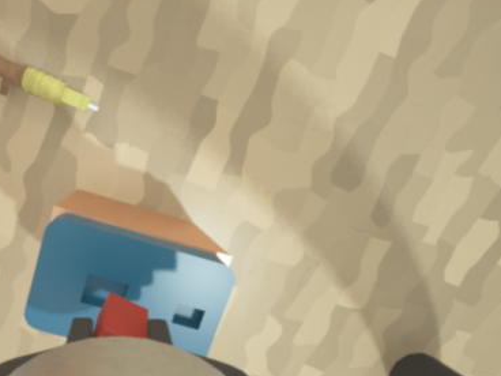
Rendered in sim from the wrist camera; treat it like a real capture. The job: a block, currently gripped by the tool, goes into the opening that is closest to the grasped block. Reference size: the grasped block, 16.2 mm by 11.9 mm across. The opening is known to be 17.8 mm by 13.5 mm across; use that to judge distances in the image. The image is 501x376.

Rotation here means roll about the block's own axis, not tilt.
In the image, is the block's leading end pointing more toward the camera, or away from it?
away

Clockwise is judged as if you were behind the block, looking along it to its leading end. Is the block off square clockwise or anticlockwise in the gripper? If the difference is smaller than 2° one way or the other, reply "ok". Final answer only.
clockwise

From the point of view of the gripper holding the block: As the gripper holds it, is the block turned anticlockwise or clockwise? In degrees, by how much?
24° clockwise
